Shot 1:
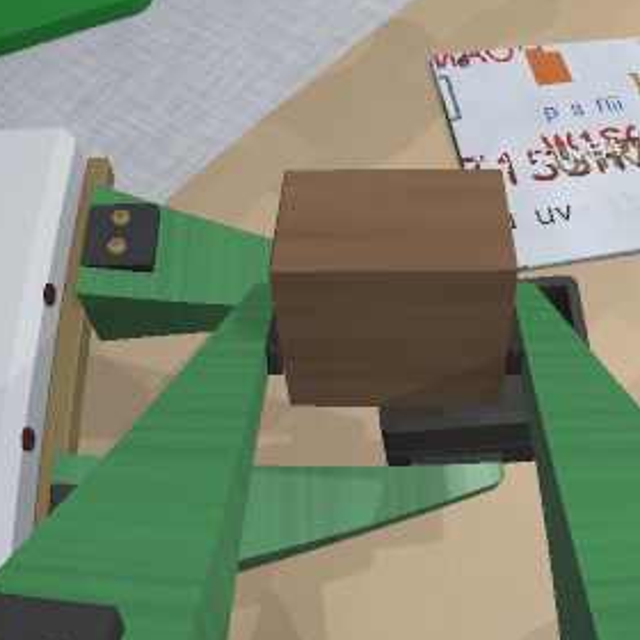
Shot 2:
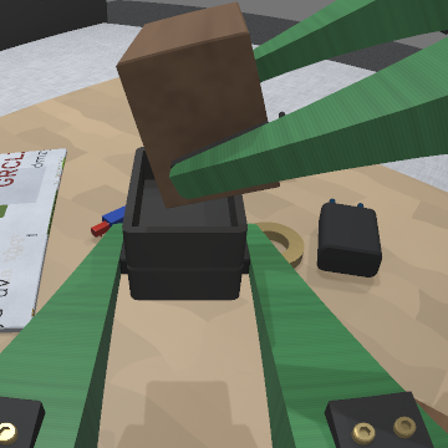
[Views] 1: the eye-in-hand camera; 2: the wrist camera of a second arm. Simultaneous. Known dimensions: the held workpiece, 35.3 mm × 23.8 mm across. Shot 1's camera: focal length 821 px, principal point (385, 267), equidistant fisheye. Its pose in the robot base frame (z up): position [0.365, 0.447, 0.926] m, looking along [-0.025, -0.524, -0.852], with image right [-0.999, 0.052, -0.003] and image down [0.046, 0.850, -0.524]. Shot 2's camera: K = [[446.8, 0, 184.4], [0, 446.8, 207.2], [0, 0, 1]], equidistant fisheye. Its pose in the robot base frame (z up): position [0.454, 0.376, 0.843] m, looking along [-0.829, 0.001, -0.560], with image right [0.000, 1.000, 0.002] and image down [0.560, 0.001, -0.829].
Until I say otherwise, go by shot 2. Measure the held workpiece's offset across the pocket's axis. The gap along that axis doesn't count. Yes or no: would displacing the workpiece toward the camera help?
No

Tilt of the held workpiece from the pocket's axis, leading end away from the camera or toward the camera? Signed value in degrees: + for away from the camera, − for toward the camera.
-2

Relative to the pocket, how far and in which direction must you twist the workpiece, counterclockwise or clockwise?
Twist it 3° counterclockwise.

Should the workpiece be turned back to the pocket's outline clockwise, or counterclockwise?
counterclockwise

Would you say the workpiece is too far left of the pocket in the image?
No

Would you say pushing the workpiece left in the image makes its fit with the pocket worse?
No

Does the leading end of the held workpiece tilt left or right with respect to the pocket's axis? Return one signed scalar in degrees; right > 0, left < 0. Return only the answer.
+15

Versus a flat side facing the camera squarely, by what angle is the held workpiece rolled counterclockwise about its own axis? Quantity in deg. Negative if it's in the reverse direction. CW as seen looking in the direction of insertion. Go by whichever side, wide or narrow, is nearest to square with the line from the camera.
-6
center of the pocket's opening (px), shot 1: (483, 350)
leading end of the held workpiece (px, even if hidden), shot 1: (395, 354)
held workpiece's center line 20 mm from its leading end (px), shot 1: (394, 272)
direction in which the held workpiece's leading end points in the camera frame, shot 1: [0.02, 0.73, 0.68]
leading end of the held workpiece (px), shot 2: (221, 157)
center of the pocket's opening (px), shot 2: (184, 183)
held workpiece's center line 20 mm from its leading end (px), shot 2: (200, 78)
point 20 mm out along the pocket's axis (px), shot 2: (184, 122)
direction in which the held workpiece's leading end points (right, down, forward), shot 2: [0.26, 0.80, 0.54]
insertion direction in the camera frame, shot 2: [0.00, 0.80, 0.61]
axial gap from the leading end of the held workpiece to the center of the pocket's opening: 19.5 mm
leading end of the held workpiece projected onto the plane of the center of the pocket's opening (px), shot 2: (217, 221)
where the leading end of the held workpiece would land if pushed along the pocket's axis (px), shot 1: (399, 396)
